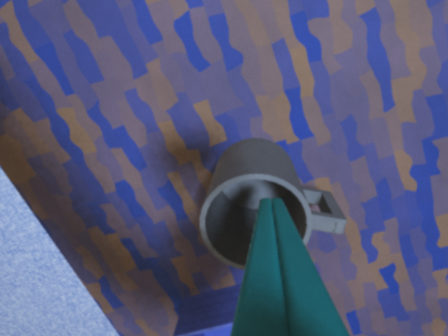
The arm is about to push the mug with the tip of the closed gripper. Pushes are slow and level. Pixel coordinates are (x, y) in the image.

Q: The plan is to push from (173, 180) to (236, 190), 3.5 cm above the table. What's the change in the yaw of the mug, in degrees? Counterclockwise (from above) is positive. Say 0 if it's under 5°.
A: 0
